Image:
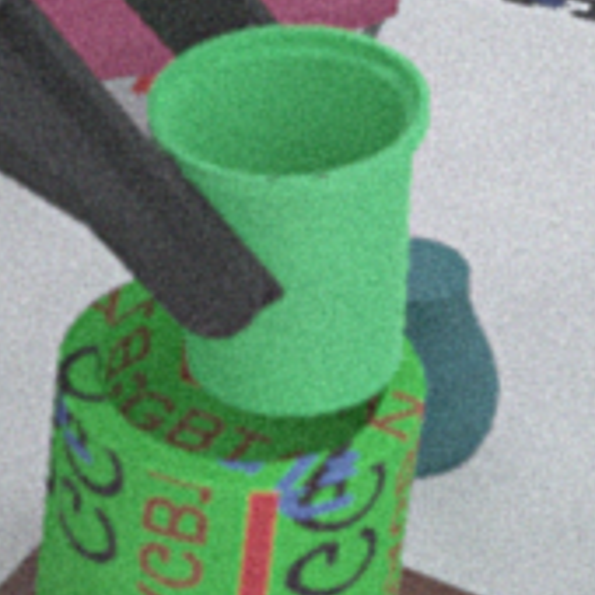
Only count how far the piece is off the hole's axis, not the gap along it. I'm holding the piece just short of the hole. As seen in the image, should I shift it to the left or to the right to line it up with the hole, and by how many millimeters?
To the left, 5.4 mm
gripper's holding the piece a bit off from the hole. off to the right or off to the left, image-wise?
to the right
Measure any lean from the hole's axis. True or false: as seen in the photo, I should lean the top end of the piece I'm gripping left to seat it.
False
